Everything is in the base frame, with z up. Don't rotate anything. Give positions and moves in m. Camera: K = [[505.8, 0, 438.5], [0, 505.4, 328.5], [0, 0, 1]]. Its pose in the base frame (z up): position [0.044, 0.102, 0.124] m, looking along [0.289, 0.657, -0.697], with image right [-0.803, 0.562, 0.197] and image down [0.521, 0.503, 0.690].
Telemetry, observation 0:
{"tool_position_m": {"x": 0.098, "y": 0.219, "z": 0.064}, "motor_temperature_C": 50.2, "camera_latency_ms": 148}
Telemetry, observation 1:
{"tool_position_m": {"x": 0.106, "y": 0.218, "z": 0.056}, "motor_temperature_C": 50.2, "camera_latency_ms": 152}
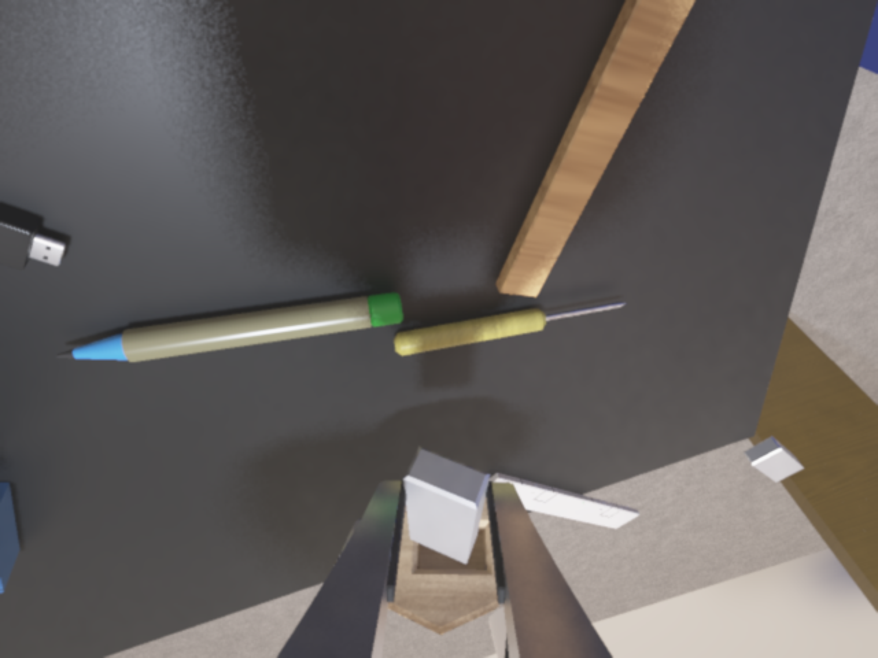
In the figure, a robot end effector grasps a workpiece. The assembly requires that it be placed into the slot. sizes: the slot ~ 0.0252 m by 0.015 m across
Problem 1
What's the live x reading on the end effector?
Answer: 0.106 m

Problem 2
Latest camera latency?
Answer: 152 ms
